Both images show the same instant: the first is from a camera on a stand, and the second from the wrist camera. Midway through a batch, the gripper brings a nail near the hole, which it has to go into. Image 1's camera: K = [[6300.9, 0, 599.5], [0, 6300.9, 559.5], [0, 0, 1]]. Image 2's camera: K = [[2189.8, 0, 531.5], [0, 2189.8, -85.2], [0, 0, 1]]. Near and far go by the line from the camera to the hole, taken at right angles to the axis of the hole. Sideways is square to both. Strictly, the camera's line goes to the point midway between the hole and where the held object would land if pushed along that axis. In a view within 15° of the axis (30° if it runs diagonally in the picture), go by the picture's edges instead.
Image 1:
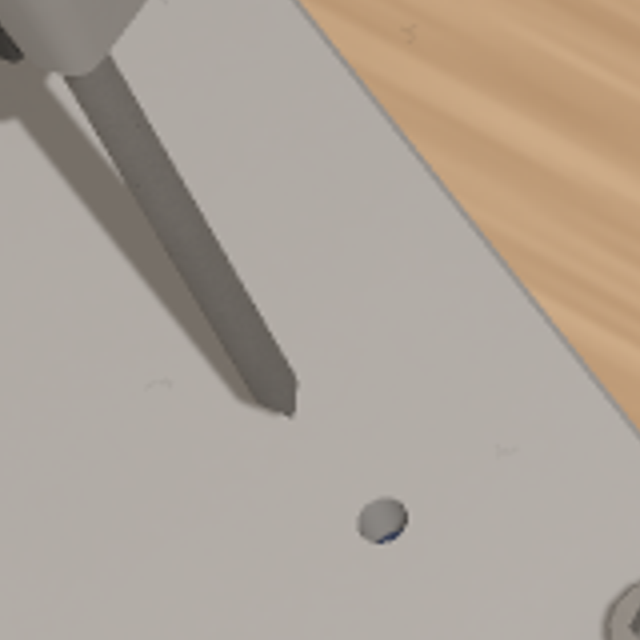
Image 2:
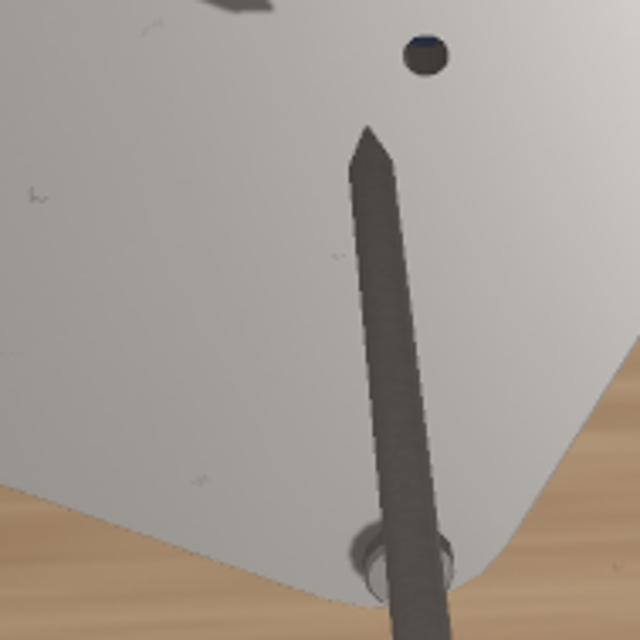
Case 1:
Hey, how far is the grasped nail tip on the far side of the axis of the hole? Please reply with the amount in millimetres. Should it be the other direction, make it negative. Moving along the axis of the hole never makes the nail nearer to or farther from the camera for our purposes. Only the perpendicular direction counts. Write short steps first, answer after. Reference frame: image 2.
Image 2: tip at [366, 128], hole at [425, 55]
Image 1: tip at [291, 414], hole at [382, 520]
Let g be the gap along the axis, d the offset away from image 2's camera, and s the offset to the right in image 2
s ≈ -3.3 mm
In image 2 it looks 3.7 mm out along the axis: 0.47 g + 0.88 d + 0.02 s = 3.7
In image 1 it looks 6.7 mm out along the axis: 0.54 g - 0.5 d - 0.67 s = 6.7
Solving: g = 8.2 mm, d = -0.1 mm
Answer: -0.1

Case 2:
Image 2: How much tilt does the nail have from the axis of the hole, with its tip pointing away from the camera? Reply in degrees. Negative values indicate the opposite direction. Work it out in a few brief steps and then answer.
If it were straight, the nail would be seen about 30° from end-on
It's seen about 36° from end-on
Its rear end leans 36 - 30 = 6° away from the camera, so its tip points towards the camera
Answer: -6

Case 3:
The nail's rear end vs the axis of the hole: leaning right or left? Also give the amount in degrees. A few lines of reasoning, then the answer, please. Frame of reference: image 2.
Tip at [366, 128]
30 mm back along its center line: [413, 552]
If it were straight, that would be at [363, 501]
The difference has a component of 48.7 px right
At about 24.6 px/mm, that's 48.7 / 24.6 = 2.0 mm
Its rear end leans asin(2.0 / 30) = 4° that way, so its tip points left
Answer: Right, 4°
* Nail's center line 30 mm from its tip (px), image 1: [135, 149]
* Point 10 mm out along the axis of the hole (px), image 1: [335, 421]
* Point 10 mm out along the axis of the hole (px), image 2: [429, 146]
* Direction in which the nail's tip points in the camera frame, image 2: [-0.13, -0.50, 0.86]
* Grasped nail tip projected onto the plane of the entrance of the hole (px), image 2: [367, 55]
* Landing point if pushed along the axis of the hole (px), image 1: [330, 496]

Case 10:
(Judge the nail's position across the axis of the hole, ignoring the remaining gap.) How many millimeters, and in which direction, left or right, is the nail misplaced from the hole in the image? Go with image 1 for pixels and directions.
1.9 mm, left
